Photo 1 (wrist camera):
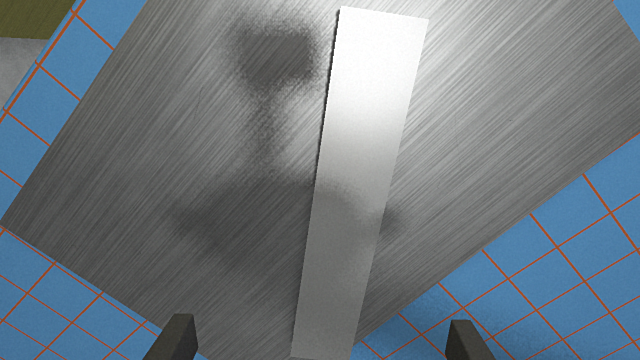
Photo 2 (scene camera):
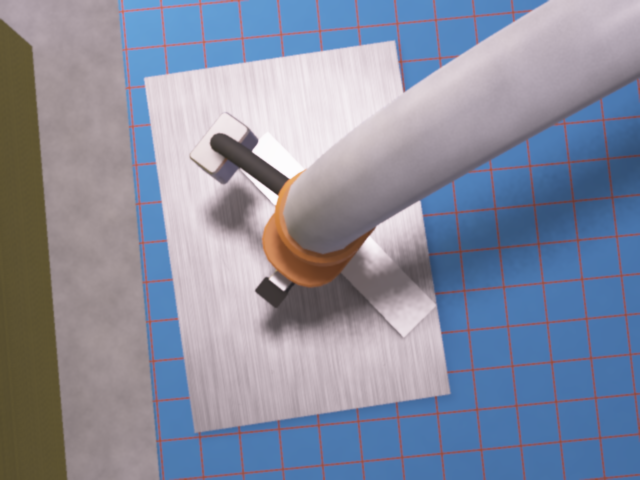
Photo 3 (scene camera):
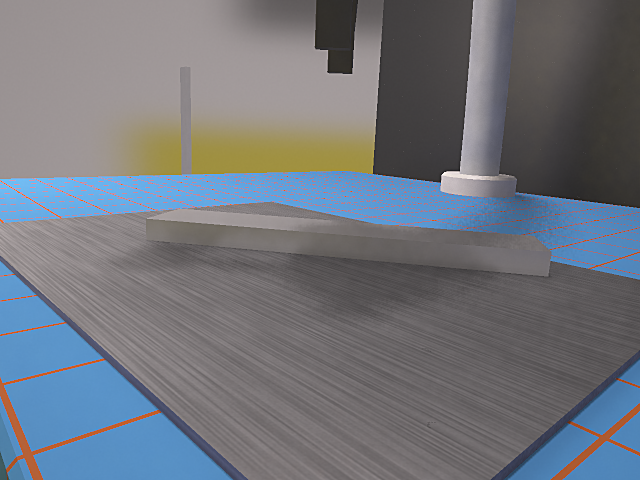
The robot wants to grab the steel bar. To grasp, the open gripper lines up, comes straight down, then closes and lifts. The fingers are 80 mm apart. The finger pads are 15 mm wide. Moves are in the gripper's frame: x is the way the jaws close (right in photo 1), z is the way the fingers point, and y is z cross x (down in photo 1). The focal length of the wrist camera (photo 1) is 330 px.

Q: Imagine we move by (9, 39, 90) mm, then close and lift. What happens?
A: It swings in the fingers, since they grip too far from its center of mass.

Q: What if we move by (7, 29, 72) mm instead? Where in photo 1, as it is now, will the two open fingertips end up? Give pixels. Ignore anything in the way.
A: (262, 270) and (407, 273)
